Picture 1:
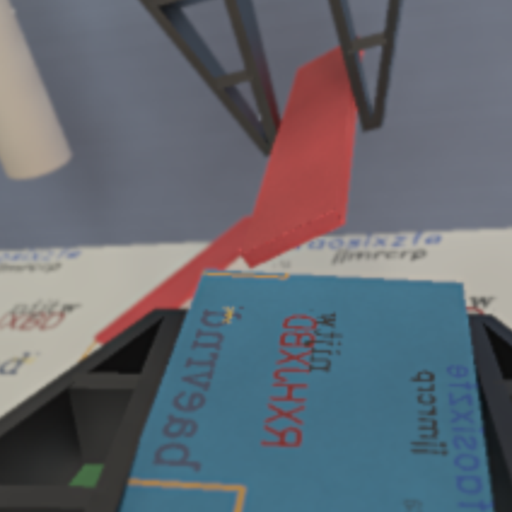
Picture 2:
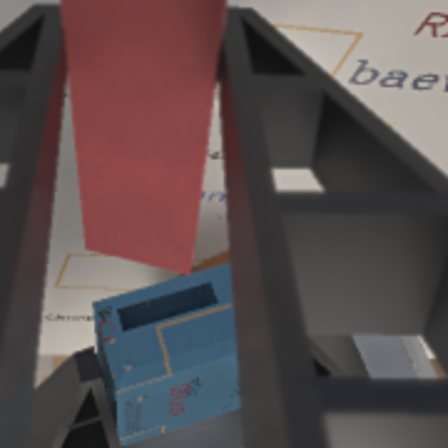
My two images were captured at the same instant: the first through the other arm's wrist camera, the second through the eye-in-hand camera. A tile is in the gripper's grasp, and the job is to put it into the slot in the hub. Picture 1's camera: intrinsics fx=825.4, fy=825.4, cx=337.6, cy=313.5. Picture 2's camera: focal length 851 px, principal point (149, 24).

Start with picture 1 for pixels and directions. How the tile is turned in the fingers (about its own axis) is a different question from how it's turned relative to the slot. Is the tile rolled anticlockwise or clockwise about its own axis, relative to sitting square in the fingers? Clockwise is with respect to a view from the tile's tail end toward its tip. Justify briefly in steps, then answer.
Across its tip, its midline runs from (244, 262) to (339, 217)
Square in the fingers, that would run from (239, 252) to (345, 228)
So it's rolled about 14° clockwise
=> Clockwise
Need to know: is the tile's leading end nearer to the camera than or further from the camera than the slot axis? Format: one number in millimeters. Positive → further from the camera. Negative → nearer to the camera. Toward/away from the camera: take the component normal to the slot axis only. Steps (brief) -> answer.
Picture 1: tip at (291, 240), slot at (314, 340)
Picture 2: tip at (139, 254), slot at (167, 306)
Let g be the gap along the axis, d the offset away from picture 1's camera, and s the offset to the right in picture 1
s ≈ -5.9 mm
In picture 1 it looks 15.6 mm out along the axis: 0.59 g - 0.81 d - 0.04 s = 15.6
In picture 2 it looks 7.9 mm out along the axis: 0.36 g + 0.8 d + 0.48 s = 7.9
Solving: g = 27.5 mm, d = 1.0 mm
=> 1.0
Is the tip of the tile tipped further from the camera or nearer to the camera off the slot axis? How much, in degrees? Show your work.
Tip at (291, 240)
50 mm back along its center line: (315, 126)
If it were straight, that would be at (315, 126)
The difference has a component of 0.0 px further from the camera
At about 4.45 px/mm, that's 0.0 / 4.45 = 0.0 mm
Its tail end leans asin(0.0 / 50) = 0° that way
=> 0°
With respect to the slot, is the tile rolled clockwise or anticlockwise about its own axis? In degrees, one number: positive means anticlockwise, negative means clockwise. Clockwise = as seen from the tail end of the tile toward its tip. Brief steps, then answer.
Across its tip, its midline runs from (244, 262) to (339, 217)
Matched to the slot, that would run from (235, 237) to (347, 243)
So it's rolled about 31° clockwise
=> -31
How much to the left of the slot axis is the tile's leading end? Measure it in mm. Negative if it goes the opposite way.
5.9
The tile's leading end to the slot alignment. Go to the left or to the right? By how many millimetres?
Right, 5.9 mm
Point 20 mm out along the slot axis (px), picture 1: (324, 264)
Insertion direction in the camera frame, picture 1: [-0.06, 0.56, -0.83]
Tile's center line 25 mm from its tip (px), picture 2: (140, 182)
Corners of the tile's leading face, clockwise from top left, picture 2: (90, 233), (193, 258), (189, 275), (85, 250)
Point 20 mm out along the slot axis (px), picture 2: (171, 264)
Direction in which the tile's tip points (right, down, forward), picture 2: [-0.02, 0.63, 0.77]
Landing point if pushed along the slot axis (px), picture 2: (138, 313)
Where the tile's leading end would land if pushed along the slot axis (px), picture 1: (270, 339)
